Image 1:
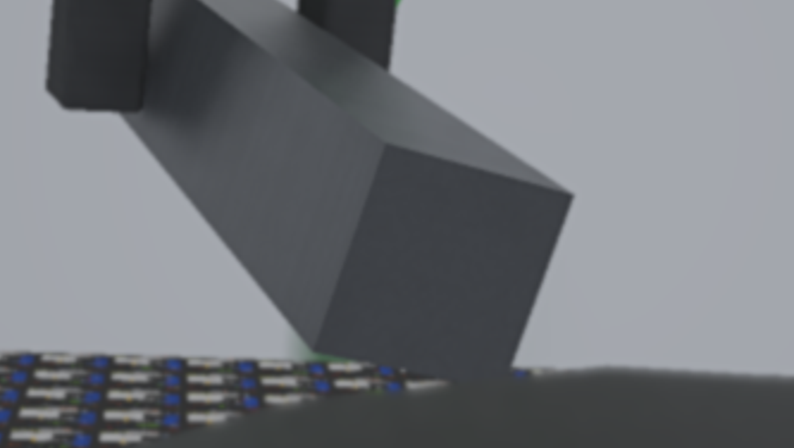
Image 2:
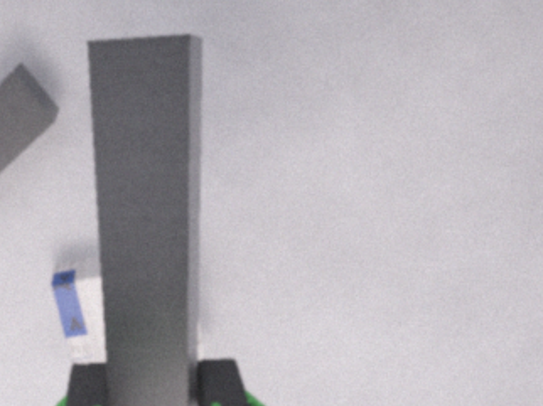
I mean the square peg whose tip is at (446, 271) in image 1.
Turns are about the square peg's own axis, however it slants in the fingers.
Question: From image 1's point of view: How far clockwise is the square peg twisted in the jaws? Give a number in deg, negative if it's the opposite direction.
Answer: 12

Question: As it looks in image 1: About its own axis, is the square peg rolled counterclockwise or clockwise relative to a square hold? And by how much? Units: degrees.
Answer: Clockwise, 12°

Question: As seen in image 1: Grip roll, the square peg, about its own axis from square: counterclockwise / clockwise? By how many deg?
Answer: Clockwise, 12°
